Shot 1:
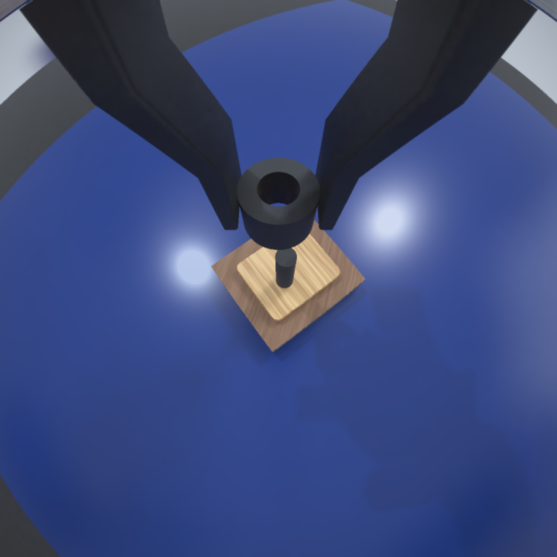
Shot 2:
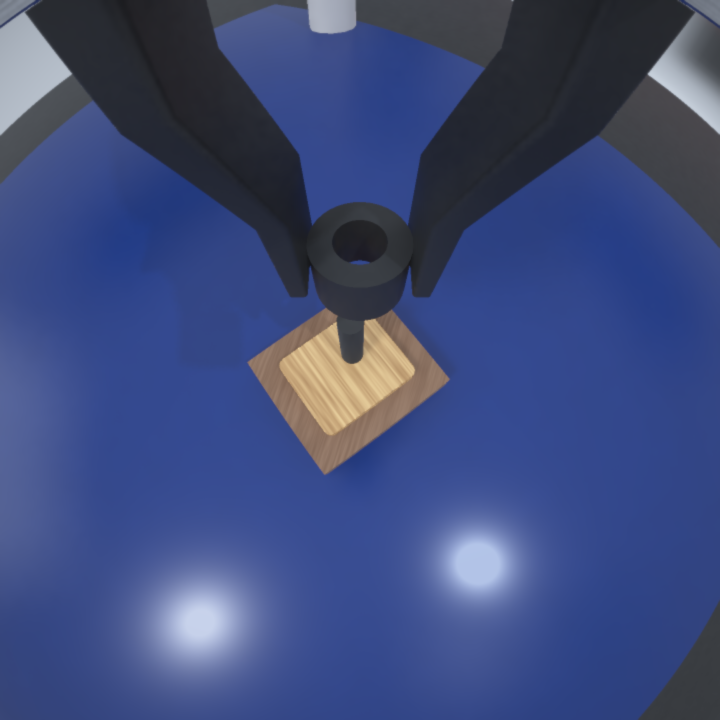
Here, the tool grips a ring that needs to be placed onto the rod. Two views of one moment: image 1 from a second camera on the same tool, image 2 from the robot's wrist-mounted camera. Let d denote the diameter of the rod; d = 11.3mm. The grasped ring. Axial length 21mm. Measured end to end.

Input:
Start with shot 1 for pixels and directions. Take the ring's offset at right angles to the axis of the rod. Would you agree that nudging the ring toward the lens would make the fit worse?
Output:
No
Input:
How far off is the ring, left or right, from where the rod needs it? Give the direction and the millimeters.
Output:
4.0 mm left
